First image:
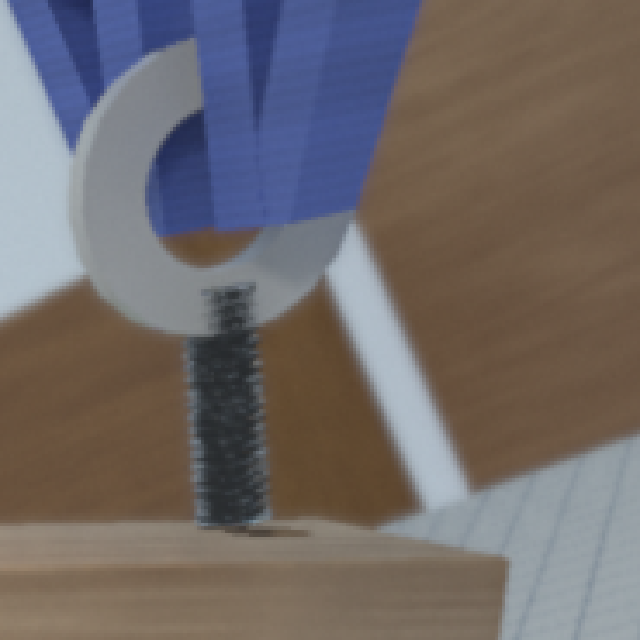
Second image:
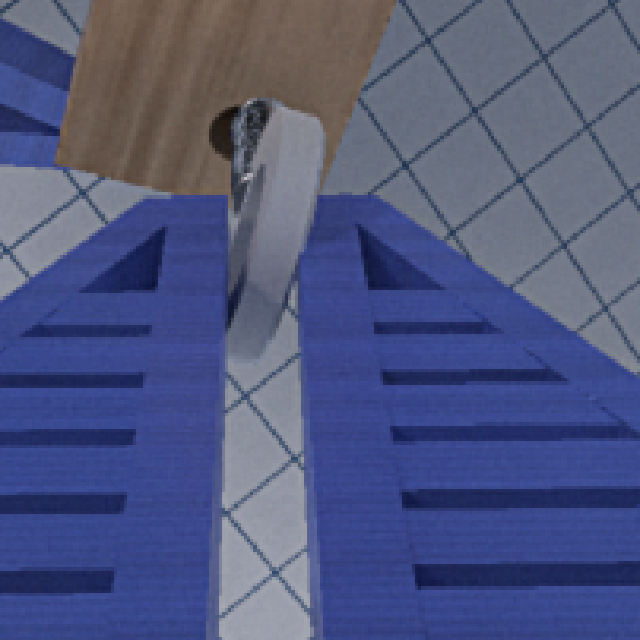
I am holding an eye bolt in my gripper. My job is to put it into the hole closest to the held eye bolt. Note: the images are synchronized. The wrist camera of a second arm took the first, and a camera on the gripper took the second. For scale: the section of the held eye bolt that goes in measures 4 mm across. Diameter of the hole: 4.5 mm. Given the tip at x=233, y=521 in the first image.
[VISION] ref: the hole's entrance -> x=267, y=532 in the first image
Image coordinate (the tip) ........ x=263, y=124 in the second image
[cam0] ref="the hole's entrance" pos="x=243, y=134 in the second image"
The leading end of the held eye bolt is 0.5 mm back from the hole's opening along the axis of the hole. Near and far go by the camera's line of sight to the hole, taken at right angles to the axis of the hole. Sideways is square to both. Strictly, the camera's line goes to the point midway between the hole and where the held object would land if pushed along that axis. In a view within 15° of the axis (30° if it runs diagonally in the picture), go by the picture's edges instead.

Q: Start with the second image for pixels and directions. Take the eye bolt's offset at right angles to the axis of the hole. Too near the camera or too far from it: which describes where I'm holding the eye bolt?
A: Too near the camera.
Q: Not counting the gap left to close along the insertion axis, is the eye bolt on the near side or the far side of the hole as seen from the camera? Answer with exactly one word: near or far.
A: near
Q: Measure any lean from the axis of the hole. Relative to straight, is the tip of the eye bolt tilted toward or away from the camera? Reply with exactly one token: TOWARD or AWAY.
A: AWAY
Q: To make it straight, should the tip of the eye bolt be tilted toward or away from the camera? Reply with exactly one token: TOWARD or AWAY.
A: TOWARD
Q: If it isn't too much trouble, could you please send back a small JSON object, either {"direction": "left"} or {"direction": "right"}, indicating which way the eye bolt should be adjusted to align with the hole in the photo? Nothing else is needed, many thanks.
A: {"direction": "left"}
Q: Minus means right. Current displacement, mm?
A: -1.3 mm
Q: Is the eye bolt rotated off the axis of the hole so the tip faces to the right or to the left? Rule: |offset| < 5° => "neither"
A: neither
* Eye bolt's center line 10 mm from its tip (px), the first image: x=221, y=329
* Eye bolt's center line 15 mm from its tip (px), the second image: x=265, y=222
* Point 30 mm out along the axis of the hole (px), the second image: x=234, y=457
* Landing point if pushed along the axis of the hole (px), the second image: x=263, y=120
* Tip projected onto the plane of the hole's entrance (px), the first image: x=232, y=530
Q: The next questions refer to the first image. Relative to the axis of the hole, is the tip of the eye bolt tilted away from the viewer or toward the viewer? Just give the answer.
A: Away
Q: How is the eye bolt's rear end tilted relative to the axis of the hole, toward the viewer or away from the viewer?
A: Toward
